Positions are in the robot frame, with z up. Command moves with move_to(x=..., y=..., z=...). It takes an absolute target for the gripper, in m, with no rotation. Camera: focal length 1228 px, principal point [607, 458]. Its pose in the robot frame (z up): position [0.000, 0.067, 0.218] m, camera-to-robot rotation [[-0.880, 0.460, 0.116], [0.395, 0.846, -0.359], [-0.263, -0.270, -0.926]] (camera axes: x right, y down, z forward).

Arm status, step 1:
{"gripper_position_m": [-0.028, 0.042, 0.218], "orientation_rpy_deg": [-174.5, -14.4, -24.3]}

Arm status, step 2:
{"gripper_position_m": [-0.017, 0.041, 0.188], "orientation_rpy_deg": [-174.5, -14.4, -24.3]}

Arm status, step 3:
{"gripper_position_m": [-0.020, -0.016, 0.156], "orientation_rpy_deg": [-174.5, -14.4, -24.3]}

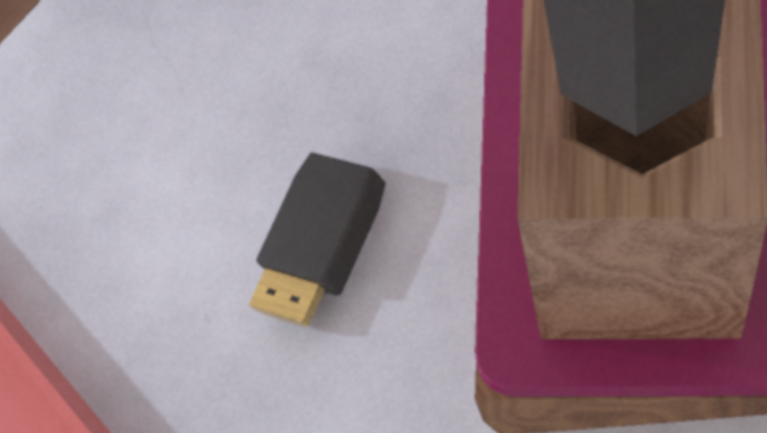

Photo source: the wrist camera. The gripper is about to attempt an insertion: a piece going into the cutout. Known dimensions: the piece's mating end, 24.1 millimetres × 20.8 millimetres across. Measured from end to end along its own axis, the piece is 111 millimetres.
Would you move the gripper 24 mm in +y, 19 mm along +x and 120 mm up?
move_to(x=-0.001, y=0.008, z=0.276)
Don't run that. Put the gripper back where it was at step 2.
move_to(x=-0.017, y=0.041, z=0.188)
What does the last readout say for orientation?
[-174.5, -14.4, -24.3]
